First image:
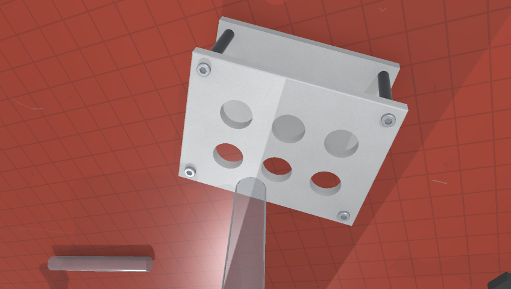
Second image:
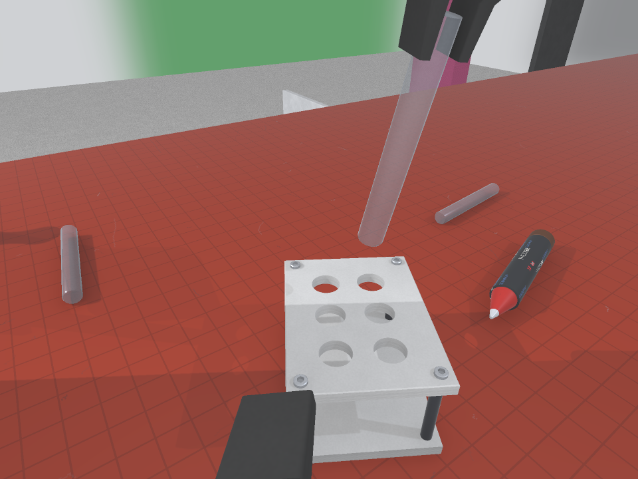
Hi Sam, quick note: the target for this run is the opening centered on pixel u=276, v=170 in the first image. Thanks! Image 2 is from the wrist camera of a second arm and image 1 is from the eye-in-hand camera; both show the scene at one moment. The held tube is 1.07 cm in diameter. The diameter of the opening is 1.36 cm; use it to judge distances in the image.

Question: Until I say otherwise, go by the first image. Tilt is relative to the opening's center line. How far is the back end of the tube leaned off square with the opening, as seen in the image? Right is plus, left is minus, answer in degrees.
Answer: 8°

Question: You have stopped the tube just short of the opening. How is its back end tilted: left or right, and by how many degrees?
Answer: Right, 8°

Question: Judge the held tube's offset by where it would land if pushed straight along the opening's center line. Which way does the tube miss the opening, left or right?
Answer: left

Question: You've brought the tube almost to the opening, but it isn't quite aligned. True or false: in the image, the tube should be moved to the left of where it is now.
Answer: False

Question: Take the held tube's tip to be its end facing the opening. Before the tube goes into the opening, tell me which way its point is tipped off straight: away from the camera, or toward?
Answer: Away

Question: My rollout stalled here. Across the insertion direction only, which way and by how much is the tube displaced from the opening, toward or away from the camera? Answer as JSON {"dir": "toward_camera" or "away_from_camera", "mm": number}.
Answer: {"dir": "toward_camera", "mm": 16.2}

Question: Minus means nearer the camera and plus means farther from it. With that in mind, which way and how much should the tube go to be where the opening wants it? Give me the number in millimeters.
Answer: +16.2 mm
